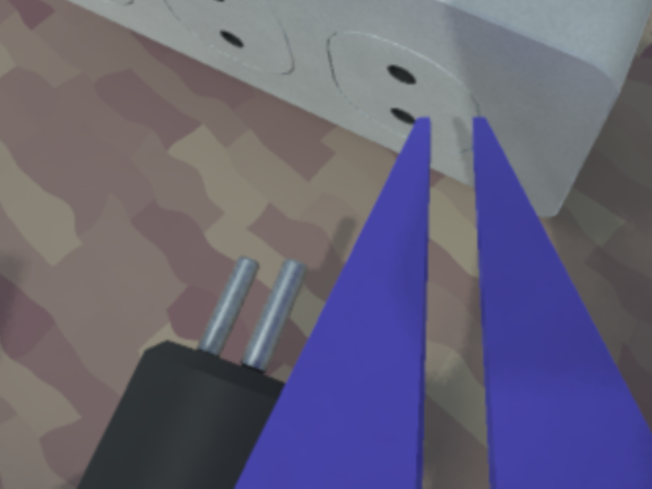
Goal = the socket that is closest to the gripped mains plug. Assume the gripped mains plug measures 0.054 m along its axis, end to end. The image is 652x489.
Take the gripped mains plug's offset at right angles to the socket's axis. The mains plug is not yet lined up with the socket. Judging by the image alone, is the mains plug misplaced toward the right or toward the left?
Toward the left

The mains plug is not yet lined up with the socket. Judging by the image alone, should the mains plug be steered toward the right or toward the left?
Toward the right

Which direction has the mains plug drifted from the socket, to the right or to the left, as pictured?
It has drifted to the left.

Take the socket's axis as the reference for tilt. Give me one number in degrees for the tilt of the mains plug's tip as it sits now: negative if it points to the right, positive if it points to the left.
+7°

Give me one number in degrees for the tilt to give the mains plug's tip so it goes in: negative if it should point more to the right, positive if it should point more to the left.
-7°

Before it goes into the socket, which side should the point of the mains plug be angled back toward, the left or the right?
It should be angled back toward the right.
